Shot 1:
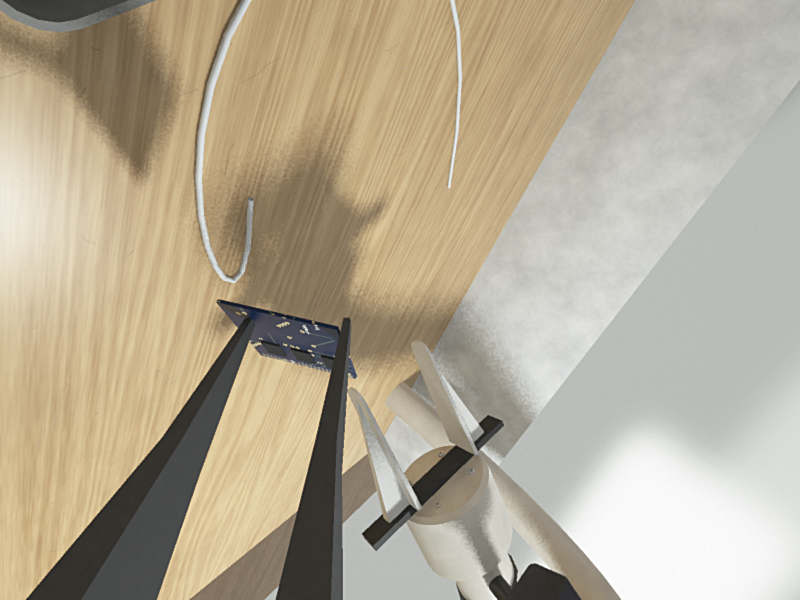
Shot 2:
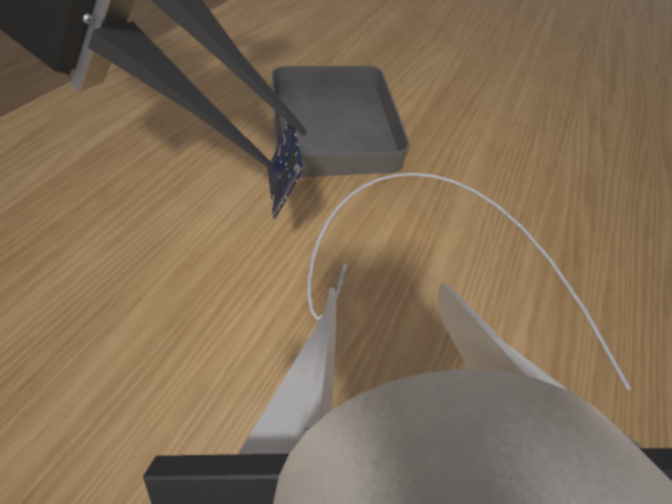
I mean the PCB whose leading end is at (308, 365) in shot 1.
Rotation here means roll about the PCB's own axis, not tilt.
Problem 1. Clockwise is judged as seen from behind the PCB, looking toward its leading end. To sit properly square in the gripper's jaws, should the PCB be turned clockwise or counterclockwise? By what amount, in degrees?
counterclockwise, 15 degrees
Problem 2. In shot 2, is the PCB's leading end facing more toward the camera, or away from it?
toward
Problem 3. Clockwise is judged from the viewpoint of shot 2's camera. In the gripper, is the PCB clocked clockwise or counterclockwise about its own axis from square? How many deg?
counterclockwise, 15 degrees
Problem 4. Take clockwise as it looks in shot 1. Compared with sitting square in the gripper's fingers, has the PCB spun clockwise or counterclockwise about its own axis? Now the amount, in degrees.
clockwise, 15 degrees
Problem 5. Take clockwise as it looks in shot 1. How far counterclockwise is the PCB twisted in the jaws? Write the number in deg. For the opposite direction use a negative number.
-15
